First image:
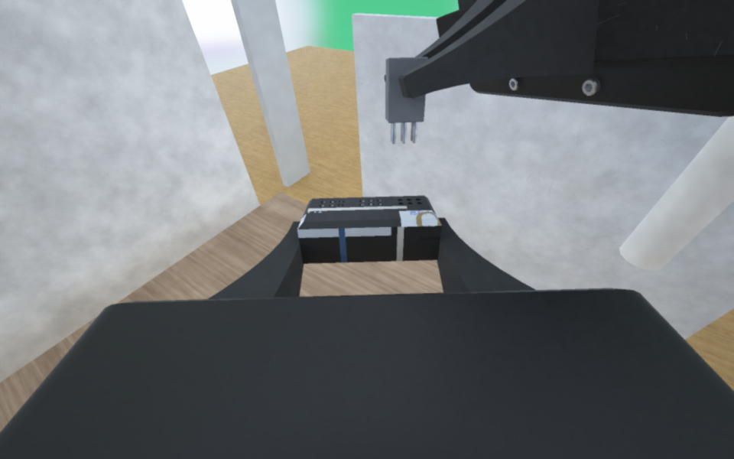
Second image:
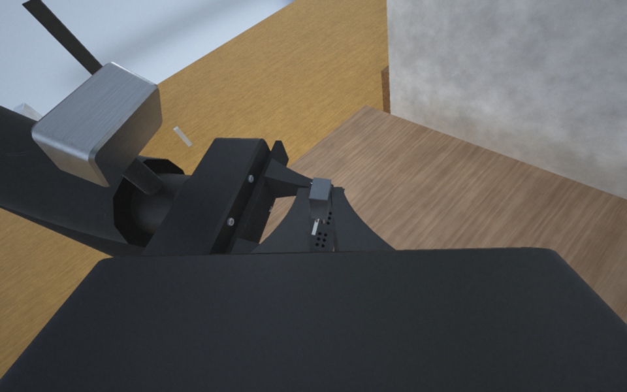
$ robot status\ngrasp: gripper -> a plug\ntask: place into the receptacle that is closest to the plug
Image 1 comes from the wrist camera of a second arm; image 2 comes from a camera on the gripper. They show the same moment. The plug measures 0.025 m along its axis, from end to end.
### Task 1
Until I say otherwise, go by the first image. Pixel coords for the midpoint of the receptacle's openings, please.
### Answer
x=409, y=201
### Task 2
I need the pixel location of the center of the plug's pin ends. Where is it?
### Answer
x=403, y=142
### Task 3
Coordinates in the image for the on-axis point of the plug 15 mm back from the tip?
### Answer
x=404, y=93
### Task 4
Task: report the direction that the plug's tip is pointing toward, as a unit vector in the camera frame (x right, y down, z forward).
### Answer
[0.02, 0.86, 0.50]
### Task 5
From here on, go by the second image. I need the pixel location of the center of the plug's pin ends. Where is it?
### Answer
x=321, y=215
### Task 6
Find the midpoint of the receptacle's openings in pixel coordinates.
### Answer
x=321, y=239
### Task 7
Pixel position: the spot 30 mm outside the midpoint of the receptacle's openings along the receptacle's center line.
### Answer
x=320, y=214
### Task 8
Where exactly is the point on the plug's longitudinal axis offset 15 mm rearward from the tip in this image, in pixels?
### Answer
x=320, y=200
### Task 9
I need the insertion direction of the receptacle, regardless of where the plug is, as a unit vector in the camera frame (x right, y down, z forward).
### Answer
[0.03, 0.54, 0.84]
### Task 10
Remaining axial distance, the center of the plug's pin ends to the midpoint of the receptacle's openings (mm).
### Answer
22.4 mm
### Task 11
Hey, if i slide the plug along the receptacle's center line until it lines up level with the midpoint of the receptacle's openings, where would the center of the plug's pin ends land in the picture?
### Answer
x=321, y=233
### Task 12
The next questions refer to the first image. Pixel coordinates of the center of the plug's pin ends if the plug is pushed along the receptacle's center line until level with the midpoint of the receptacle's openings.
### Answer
x=400, y=202
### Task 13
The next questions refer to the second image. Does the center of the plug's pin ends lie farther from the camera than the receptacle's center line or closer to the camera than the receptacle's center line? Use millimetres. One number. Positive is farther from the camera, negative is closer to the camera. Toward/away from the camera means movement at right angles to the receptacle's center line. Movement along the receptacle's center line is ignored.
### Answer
3.5
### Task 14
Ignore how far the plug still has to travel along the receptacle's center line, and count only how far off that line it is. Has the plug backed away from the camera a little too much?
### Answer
Yes
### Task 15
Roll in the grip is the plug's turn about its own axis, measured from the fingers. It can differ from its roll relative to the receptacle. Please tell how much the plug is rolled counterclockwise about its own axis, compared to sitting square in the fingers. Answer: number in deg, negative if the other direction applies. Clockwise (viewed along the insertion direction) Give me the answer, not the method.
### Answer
-11
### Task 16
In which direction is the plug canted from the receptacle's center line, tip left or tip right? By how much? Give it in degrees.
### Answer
1° right
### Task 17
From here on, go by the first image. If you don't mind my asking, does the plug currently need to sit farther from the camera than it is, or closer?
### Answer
farther
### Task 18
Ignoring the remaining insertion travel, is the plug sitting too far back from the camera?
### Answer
No.
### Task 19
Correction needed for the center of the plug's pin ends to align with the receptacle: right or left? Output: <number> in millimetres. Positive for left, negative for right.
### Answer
-3.4
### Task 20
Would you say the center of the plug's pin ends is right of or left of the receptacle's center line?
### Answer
Left
